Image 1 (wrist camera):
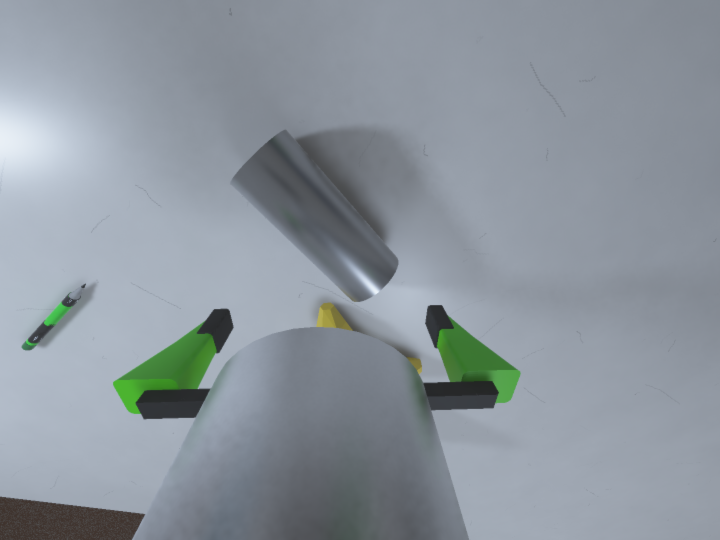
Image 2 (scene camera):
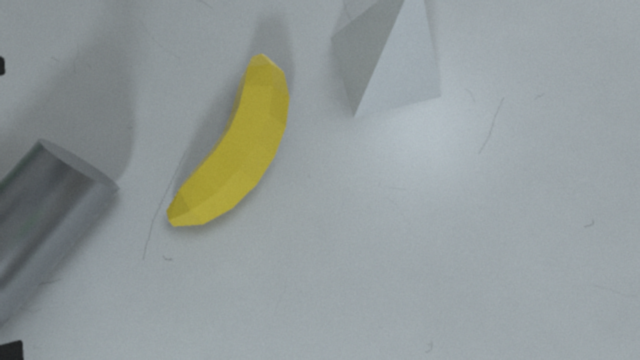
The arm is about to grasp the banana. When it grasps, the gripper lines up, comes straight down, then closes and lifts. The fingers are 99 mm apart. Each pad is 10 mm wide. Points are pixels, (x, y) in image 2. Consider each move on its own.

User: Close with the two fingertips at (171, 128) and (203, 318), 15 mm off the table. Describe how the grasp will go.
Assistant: It slips out of the fingers as they lift.

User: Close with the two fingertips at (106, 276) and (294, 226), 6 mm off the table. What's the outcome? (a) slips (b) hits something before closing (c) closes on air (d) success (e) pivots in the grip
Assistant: c

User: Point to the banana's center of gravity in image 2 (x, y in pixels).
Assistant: (240, 141)
